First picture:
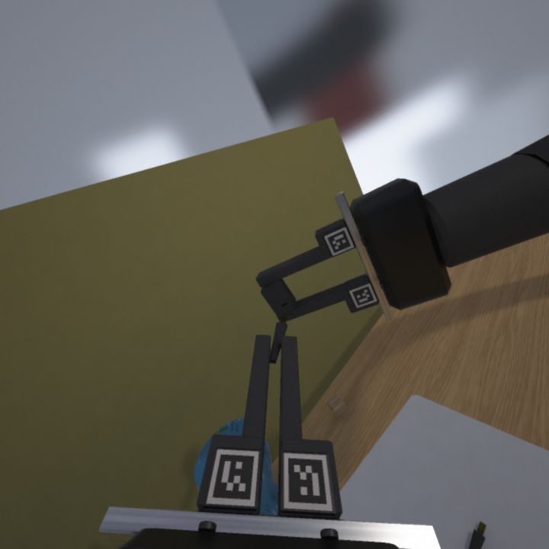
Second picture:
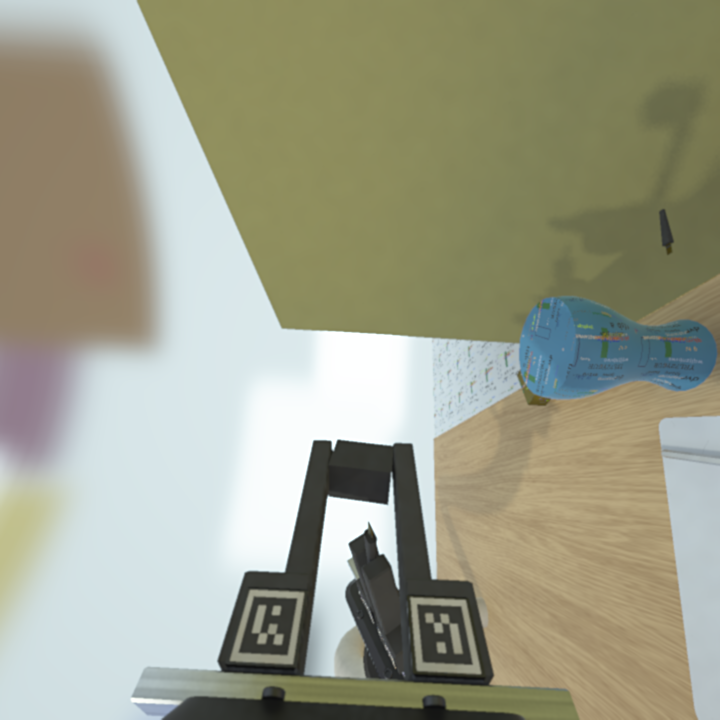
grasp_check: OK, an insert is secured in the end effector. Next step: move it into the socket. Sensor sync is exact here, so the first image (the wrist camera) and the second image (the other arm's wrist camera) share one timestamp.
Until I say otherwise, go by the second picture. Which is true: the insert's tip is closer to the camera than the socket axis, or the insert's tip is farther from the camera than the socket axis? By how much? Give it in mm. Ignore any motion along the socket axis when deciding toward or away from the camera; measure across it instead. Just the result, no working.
0.0 mm

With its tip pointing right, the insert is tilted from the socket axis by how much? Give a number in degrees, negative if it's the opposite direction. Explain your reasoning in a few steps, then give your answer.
Tip at [370, 525]
30 mm back along its center line: [370, 556]
If it were straight, that would be at [367, 567]
The difference has a component of 3.2 px right
At about 2.01 px/mm, that's 3.2 / 2.01 = 1.6 mm
Its back end leans asin(1.6 / 30) = 3° that way, so its tip points left
=> -3

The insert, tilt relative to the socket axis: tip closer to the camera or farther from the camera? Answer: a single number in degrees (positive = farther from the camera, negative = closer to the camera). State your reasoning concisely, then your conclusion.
Tip at [370, 525]
30 mm back along its center line: [370, 556]
If it were straight, that would be at [367, 567]
The difference has a component of 10.6 px farther from the camera
At about 1.94 px/mm, that's 10.6 / 1.94 = 5.5 mm
Its back end leans asin(5.5 / 30) = 11° that way, so its tip points closer to the camera
=> -11
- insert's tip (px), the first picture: [283, 317]
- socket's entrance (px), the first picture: [284, 304]
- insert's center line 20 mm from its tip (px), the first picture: [279, 336]
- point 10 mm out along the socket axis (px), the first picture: [284, 310]
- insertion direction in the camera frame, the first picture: [0.06, -0.31, 0.95]
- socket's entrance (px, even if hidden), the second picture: [372, 491]
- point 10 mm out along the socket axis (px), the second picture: [371, 508]
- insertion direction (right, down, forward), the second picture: [0.04, -0.91, -0.41]
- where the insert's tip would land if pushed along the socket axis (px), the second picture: [372, 491]
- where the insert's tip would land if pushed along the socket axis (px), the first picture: [284, 304]

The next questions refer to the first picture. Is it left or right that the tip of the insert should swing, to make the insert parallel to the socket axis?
left

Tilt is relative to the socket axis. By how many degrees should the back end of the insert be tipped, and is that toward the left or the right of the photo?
7°, toward the right.
